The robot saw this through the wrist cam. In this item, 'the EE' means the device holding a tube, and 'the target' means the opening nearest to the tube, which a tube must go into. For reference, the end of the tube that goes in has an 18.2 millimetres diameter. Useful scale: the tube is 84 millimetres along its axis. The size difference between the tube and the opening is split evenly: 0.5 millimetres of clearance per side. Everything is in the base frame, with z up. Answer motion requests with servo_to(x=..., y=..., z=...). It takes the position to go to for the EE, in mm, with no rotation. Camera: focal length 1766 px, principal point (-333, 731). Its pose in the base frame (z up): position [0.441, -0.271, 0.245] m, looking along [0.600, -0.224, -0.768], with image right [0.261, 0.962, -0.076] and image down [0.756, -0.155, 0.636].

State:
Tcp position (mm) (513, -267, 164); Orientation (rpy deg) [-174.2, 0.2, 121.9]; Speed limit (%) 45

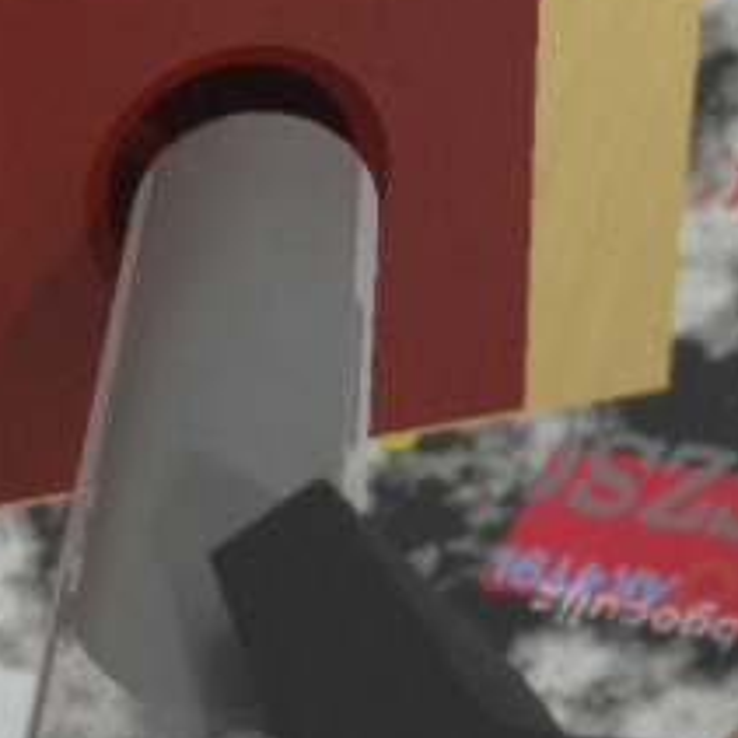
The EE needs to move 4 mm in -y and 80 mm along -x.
servo_to(x=433, y=-271, z=164)

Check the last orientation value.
[-174.2, 0.2, 121.9]
